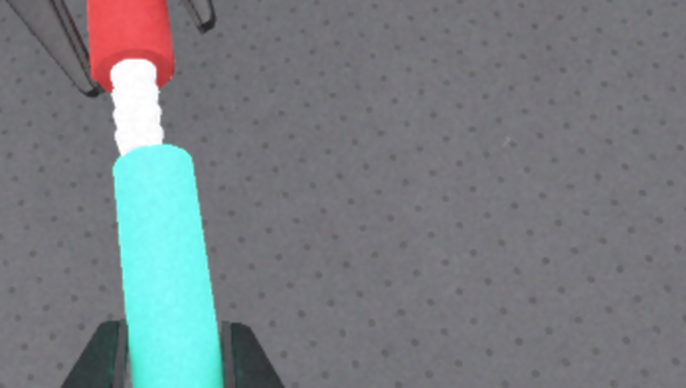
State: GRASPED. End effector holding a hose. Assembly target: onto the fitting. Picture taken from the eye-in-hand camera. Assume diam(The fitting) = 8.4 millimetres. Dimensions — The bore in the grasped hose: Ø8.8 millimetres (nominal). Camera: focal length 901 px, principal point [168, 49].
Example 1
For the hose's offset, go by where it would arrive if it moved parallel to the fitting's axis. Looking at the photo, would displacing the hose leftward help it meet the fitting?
Yes

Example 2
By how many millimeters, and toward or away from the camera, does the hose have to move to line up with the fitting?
14.7 mm away from the camera.

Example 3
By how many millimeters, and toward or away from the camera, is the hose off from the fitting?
14.7 mm toward the camera.

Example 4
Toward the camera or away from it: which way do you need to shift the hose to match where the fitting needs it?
Away
